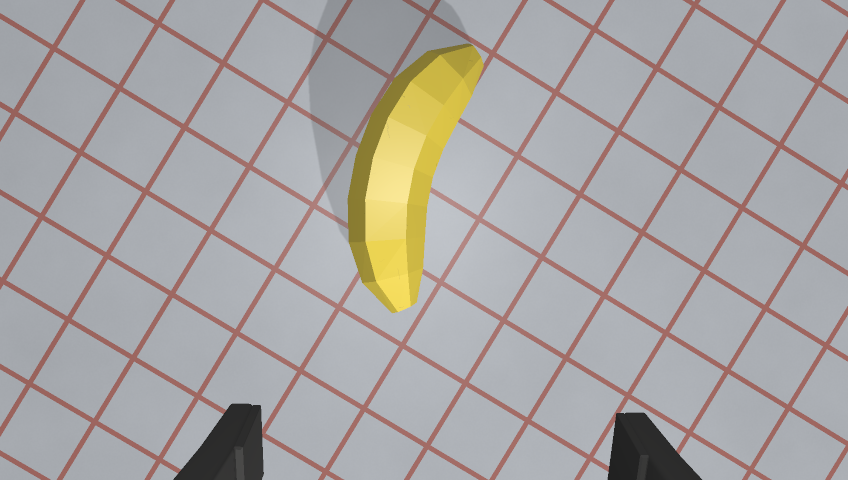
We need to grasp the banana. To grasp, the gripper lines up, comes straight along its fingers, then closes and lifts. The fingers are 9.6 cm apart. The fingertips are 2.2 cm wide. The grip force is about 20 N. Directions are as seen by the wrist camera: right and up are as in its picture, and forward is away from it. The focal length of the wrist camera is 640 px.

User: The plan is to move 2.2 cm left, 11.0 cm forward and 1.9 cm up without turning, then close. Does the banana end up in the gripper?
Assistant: No
